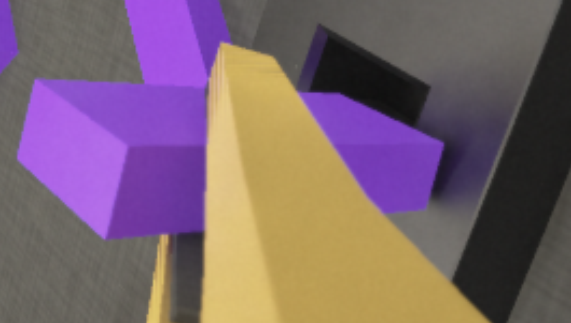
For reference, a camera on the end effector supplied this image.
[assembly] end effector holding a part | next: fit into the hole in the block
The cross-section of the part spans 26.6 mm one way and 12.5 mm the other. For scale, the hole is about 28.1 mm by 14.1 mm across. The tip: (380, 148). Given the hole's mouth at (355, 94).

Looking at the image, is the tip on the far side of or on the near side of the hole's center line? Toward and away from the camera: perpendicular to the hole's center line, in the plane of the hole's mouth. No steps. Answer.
Near side
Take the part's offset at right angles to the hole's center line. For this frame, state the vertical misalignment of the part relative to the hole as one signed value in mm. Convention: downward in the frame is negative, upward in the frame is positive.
-10.3 mm
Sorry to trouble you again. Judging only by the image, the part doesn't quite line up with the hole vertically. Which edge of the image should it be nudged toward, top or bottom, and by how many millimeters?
Top, 10.3 mm
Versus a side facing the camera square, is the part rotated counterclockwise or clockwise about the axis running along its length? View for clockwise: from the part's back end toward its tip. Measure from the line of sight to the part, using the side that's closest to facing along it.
Clockwise
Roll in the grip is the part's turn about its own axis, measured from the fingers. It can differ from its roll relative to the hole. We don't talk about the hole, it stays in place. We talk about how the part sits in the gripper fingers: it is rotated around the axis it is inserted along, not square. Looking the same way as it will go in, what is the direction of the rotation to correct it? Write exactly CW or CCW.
CW
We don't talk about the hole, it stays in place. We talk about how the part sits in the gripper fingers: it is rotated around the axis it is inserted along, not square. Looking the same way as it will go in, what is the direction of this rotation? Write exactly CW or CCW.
CCW
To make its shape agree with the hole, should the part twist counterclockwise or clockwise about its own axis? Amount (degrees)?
6° clockwise
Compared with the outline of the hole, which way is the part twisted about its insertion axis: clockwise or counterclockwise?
It's twisted counterclockwise.
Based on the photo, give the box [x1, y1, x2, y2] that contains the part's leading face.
[323, 94, 444, 209]
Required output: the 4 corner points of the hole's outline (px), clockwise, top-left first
(321, 35), (419, 91), (394, 159), (300, 96)
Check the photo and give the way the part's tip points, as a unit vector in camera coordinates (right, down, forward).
[0.73, 0.12, 0.67]
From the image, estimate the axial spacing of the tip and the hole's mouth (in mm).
2.2
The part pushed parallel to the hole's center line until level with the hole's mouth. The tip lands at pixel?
(387, 148)
